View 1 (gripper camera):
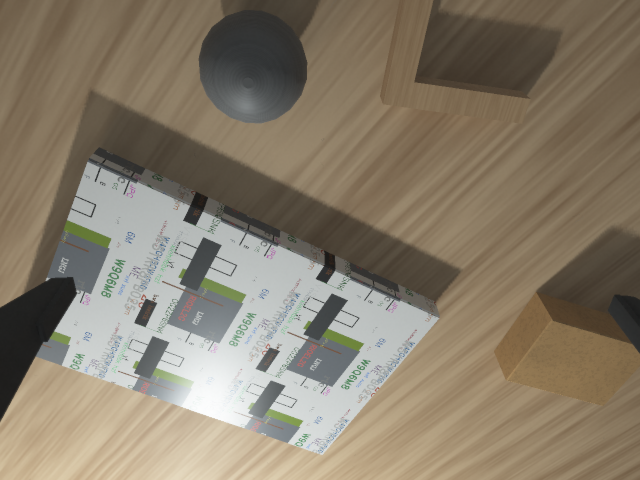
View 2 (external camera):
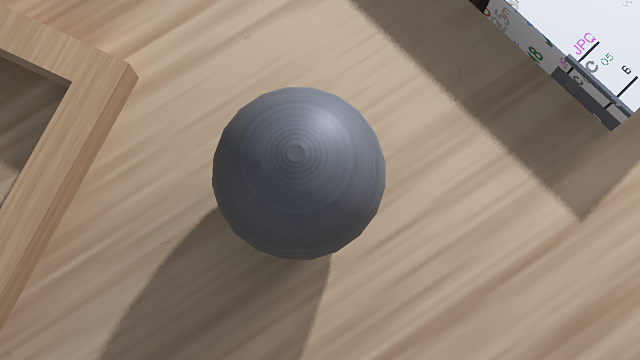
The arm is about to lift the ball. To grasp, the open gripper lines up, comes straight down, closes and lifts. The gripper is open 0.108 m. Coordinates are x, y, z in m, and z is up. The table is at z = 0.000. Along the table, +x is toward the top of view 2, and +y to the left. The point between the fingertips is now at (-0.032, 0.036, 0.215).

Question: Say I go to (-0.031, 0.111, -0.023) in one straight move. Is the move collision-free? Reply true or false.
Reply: false
